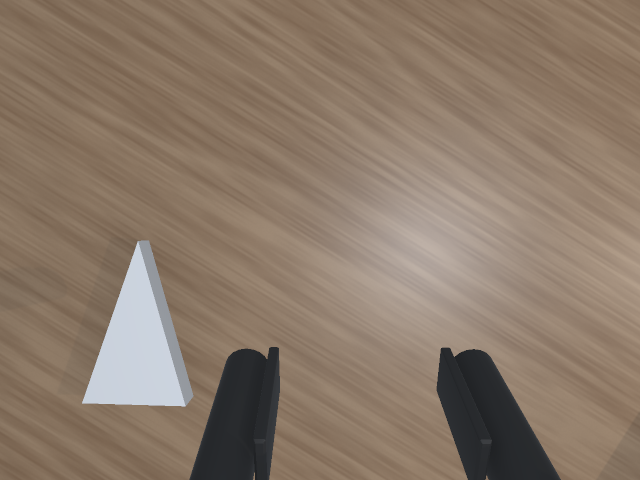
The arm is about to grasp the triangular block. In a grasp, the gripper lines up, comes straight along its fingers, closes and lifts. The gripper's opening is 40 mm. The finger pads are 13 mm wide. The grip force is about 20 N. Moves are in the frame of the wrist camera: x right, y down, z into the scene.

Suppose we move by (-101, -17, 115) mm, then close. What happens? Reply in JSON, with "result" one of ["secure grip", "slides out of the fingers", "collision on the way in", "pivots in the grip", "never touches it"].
{"result": "secure grip"}
